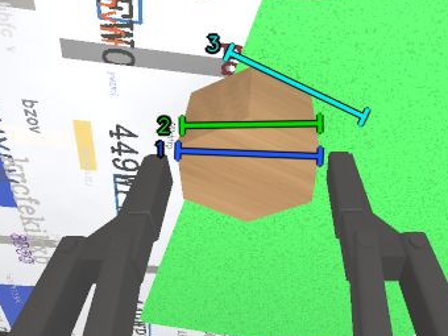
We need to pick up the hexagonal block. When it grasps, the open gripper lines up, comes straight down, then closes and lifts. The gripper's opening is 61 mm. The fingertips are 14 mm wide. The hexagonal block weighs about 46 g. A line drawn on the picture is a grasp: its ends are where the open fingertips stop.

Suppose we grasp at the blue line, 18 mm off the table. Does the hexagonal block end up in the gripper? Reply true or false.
true
